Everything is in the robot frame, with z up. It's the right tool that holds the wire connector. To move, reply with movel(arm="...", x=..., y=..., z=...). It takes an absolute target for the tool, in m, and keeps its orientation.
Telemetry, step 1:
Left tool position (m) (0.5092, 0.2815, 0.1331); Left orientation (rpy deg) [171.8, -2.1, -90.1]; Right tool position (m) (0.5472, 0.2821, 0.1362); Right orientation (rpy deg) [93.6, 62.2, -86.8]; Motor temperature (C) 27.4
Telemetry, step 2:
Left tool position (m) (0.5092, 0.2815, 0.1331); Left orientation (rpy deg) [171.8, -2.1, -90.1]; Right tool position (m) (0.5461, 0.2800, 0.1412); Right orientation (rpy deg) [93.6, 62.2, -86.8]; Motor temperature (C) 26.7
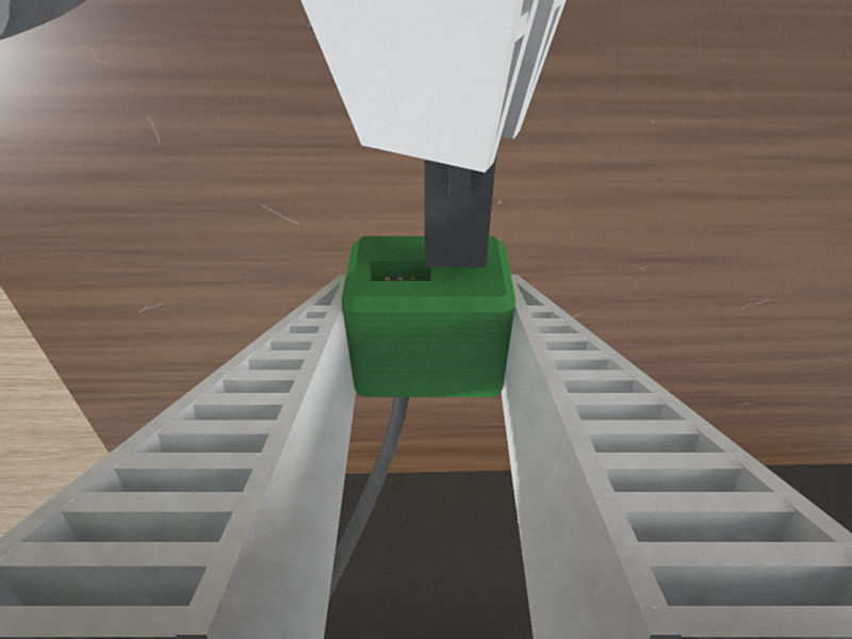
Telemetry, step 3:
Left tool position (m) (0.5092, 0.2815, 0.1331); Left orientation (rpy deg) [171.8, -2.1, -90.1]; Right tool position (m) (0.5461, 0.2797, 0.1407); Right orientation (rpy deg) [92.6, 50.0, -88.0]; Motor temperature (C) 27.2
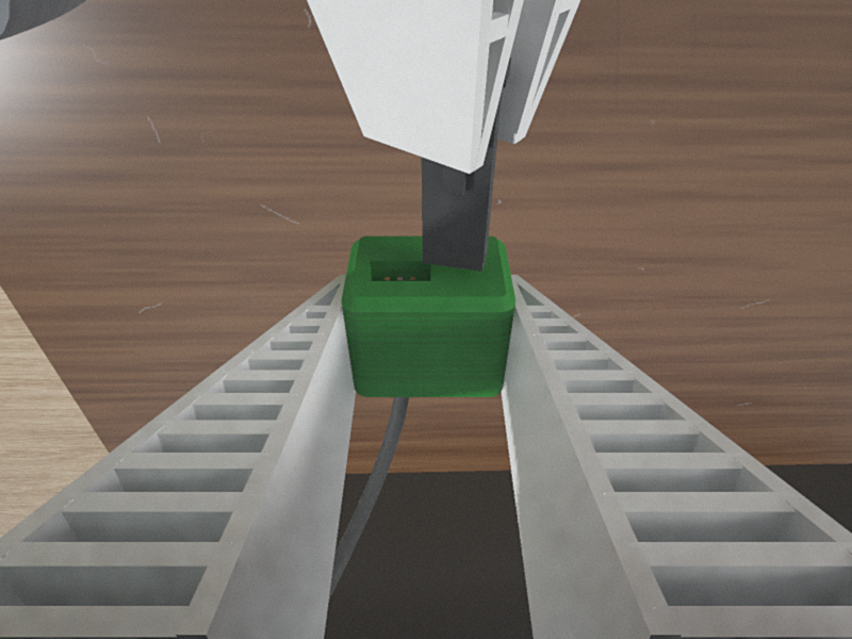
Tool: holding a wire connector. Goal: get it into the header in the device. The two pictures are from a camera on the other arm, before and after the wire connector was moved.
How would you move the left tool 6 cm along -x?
movel(arm="left", x=0.4492, y=0.2815, z=0.1331)
